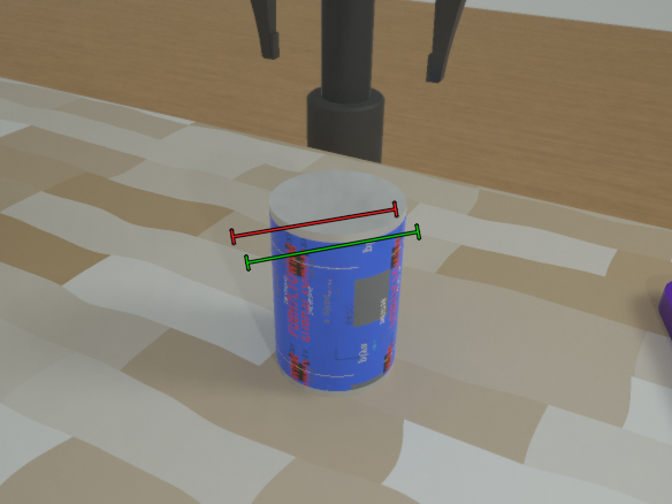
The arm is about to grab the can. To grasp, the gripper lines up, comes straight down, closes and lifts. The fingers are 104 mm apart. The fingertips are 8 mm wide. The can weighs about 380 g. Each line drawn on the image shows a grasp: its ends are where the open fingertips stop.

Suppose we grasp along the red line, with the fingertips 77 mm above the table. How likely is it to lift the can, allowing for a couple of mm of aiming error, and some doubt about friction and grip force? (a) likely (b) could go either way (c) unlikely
c
